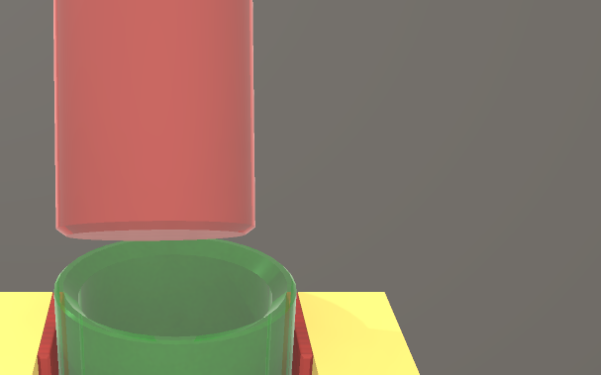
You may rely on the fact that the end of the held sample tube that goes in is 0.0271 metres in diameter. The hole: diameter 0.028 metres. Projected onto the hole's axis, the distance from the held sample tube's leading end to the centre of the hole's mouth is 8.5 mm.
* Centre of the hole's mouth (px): (175, 282)
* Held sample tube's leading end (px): (155, 235)
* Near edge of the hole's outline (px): (176, 329)
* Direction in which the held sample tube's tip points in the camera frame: [0.01, 1.00, 0.00]
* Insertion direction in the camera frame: [0.00, 0.89, 0.45]
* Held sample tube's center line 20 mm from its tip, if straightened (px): (154, 90)
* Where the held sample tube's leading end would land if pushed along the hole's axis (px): (156, 291)
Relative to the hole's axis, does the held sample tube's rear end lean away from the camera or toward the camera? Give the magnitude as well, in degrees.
26.8° away
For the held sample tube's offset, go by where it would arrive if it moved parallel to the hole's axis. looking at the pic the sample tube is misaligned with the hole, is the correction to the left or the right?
to the right
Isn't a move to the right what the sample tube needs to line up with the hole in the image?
Yes
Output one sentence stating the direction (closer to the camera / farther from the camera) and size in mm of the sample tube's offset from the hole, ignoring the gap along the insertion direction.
The sample tube is 3.0 mm closer to the camera.
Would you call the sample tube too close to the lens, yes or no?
Yes
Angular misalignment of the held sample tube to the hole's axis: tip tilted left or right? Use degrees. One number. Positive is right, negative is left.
0.4
